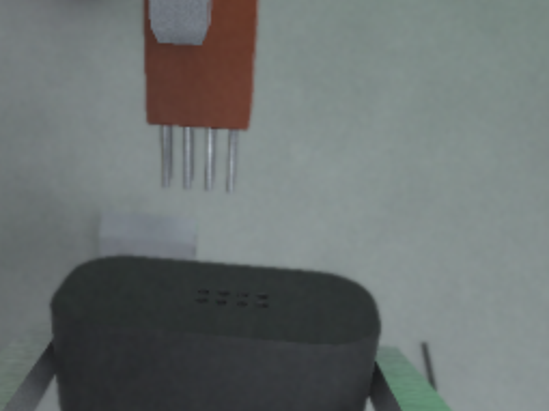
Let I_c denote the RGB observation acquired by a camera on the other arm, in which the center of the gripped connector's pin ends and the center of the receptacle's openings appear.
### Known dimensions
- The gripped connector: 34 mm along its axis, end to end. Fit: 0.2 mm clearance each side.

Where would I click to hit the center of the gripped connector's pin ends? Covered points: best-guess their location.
x=199, y=184
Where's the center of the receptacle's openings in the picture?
x=232, y=297
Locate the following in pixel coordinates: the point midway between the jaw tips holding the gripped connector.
x=188, y=29
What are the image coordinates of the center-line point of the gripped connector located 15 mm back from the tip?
x=201, y=50
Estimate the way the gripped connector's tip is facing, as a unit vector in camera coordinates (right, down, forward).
[-0.02, 0.79, 0.61]
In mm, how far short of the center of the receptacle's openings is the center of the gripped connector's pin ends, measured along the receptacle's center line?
14.2 mm
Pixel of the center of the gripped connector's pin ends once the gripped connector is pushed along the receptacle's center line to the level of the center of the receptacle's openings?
x=195, y=292
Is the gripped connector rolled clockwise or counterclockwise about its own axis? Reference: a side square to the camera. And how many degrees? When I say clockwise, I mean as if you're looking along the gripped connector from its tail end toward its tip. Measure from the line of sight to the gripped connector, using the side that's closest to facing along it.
Clockwise, 7°
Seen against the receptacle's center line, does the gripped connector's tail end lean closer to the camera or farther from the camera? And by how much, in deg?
Closer, 6°
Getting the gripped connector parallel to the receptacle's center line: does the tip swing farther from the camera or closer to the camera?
Closer
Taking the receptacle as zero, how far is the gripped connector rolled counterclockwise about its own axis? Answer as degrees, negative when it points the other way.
0
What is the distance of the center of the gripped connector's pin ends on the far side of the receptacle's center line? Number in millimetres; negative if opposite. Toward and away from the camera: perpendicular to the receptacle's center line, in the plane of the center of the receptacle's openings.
1.0
